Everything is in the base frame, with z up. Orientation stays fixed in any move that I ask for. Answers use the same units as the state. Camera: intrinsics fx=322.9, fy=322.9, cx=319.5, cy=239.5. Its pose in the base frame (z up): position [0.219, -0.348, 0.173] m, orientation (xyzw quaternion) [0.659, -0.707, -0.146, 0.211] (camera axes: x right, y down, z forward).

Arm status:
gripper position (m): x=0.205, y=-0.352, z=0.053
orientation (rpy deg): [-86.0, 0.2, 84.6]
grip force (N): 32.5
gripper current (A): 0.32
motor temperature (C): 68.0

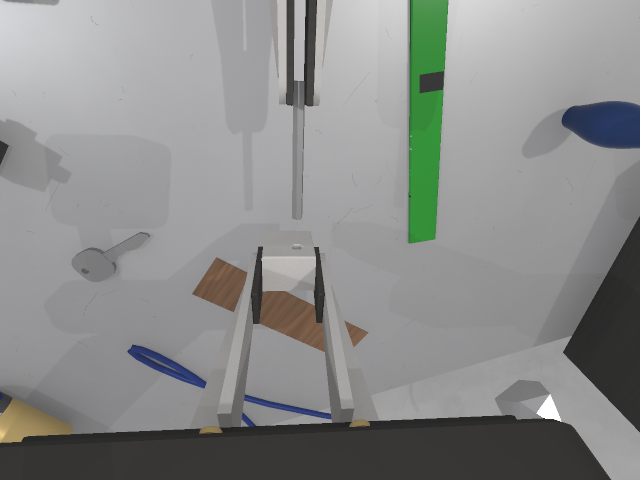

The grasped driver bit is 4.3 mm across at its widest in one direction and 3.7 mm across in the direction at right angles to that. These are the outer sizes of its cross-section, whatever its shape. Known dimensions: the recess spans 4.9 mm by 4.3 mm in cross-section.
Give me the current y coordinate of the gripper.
-0.352 m
